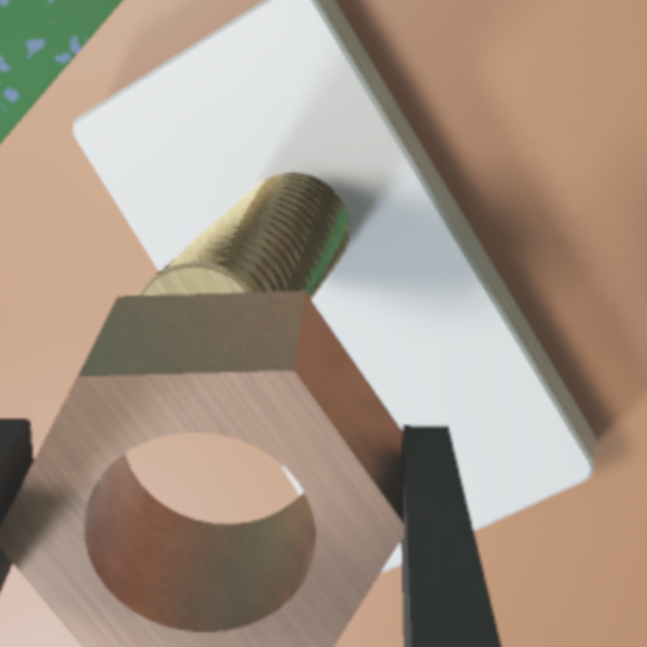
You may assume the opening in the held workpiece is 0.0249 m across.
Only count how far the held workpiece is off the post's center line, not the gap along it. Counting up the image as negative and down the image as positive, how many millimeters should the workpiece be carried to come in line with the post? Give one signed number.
+4.6 mm

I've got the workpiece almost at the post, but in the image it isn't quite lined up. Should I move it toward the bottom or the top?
bottom

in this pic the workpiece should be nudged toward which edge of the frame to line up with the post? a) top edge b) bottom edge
b

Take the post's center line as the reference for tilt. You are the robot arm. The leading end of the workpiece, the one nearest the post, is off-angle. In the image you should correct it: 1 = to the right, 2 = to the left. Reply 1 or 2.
1

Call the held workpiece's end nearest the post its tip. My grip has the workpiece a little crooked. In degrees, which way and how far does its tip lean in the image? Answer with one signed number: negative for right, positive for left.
10°

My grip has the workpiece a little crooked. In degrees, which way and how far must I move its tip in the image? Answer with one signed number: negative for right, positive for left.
-10°

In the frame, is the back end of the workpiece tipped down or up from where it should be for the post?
down

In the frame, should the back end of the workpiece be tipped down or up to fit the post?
up

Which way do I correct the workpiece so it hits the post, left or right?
left

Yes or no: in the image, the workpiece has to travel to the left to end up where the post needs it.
Yes

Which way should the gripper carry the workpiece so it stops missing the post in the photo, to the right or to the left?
It should carry it to the left.
